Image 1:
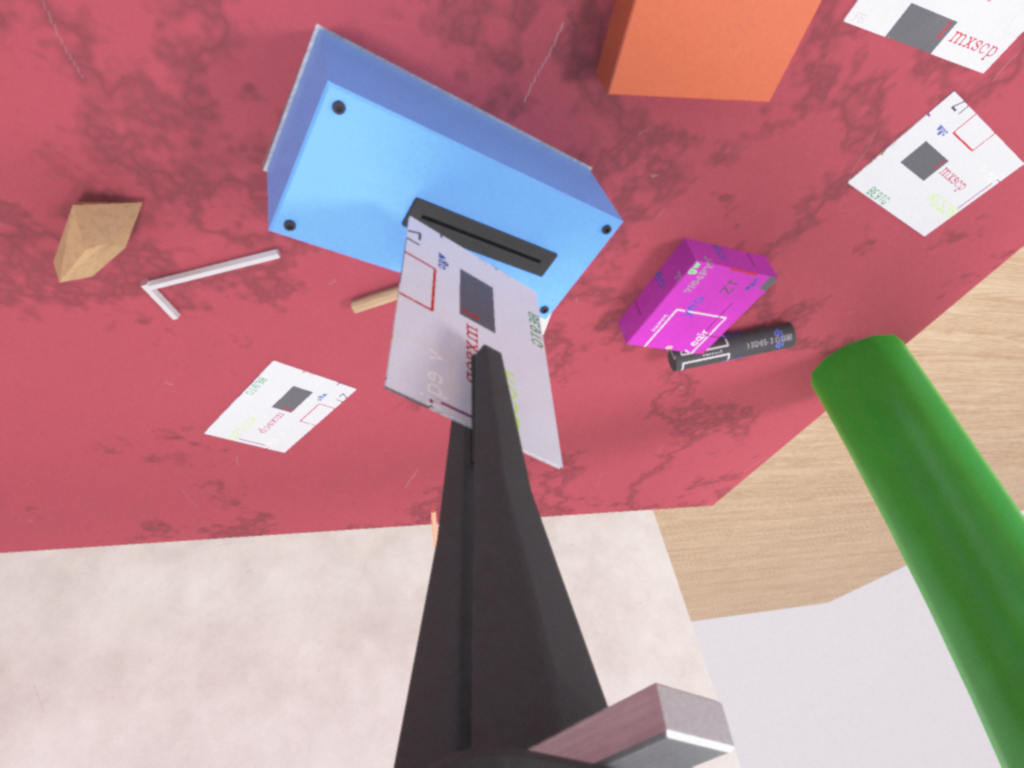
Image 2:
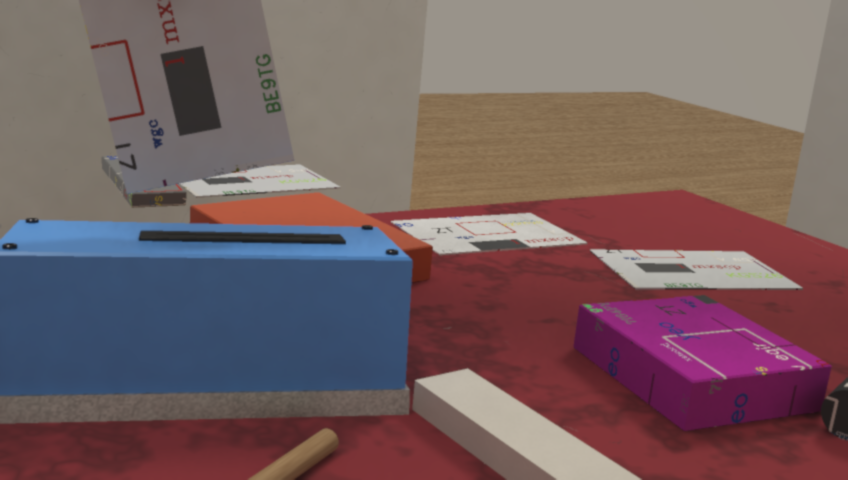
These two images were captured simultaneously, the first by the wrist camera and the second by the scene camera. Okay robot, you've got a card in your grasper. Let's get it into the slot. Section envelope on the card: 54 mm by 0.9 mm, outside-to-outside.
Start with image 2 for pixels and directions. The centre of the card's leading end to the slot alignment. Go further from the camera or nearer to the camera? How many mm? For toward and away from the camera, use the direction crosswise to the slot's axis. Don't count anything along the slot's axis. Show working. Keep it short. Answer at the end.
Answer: Image 2: tip at (211, 177), slot at (243, 235)
Image 1: tip at (475, 256), slot at (484, 241)
Let g be the gap along the axis, d the offset away from image 2's camera, and s the offset to the right in image 2
s ≈ -10.7 mm
In image 2 it looks 18.4 mm out along the axis: 0.98 g + 0.18 d = 18.4
In image 1 it looks -5.0 mm across the axis (right is positive): 0.78 d + 0.62 s = -5.0
Solving: g = 18.4 mm, d = 2.1 mm
Final answer: 2.1 mm nearer

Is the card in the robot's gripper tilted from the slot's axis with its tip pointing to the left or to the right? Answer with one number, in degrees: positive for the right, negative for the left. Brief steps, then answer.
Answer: Tip at (211, 177)
50 mm back along its center line: (175, 20)
If it were straight, that would be at (215, 18)
The difference has a component of 39.6 px to the left
At about 3.29 px/mm, that's 39.6 / 3.29 = 12.0 mm
Its back end leans asin(12.0 / 50) = 14° that way, so its tip points to the right
Final answer: 14

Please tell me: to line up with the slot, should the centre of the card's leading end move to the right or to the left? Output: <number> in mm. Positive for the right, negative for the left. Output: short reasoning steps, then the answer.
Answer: Tip at (211, 177), slot at (243, 235)
Gap along the axis ≈ 18.4 mm
Pushed straight in, it lands at (210, 233)
Its miss has a component of 33.7 px to the left
Scale that way ≈ 3.14 px/mm
Offset = 33.7 / 3.14 = 10.7 mm
Final answer: 10.7

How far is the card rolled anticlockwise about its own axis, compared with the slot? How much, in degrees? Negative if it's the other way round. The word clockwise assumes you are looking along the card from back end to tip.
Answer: -4
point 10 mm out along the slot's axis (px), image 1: (491, 257)
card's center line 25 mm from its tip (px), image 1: (476, 296)
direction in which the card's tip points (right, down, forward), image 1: [-0.05, -0.67, 0.74]
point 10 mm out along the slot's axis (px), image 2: (244, 204)
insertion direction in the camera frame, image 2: [-0.06, 0.98, 0.17]
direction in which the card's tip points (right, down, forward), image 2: [0.18, 0.96, 0.23]
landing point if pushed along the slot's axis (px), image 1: (464, 227)

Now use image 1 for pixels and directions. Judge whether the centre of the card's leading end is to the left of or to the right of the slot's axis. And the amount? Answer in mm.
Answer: 5.1 mm left

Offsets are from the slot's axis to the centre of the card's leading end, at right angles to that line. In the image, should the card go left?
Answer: No

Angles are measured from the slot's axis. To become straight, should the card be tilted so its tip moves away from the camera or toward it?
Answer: It should be tilted so its tip moves toward the camera.

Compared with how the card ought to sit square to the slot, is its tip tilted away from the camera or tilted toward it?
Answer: Away from the camera
